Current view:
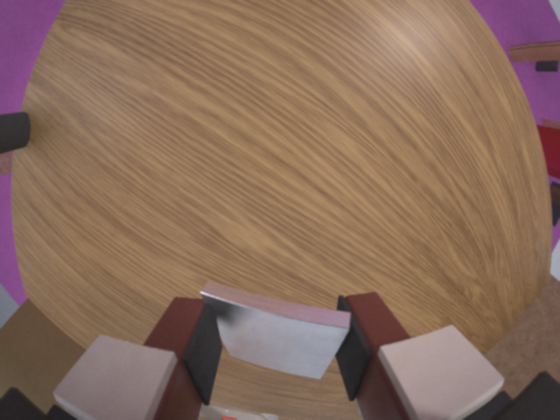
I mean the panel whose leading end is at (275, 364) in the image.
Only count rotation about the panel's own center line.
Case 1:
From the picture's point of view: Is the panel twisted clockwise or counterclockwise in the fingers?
Clockwise
